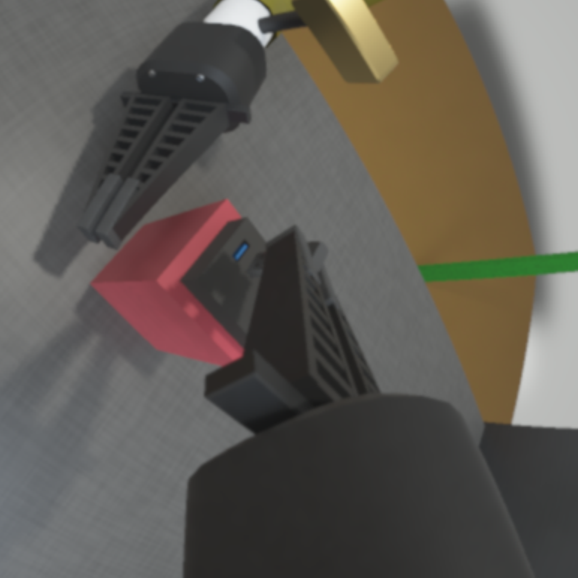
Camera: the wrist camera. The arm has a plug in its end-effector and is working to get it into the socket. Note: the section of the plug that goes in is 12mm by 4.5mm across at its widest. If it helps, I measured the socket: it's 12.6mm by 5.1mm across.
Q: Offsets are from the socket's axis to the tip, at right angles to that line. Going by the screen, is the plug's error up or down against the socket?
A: The error is down on the screen.

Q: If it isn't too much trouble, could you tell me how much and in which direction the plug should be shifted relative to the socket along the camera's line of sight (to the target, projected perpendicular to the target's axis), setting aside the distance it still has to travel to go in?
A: 6 mm away from the camera
